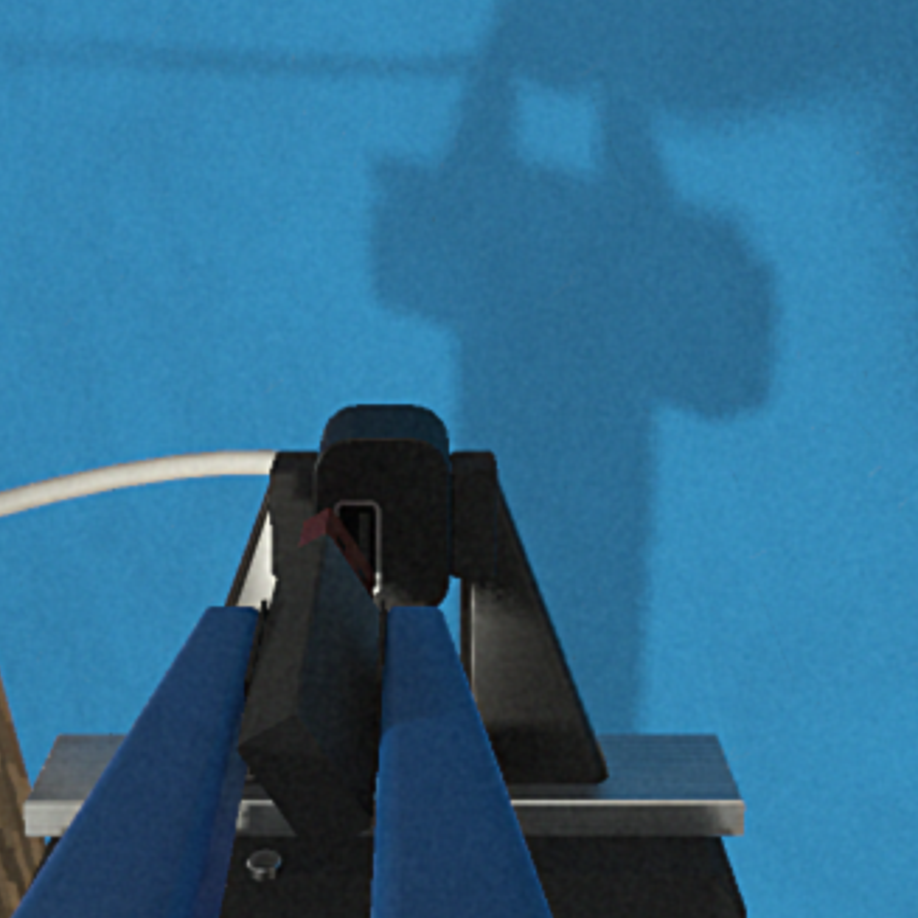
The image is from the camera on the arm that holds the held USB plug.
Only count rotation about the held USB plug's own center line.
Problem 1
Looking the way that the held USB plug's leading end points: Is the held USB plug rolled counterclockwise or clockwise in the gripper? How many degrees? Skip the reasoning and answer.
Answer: counterclockwise, 31.2°
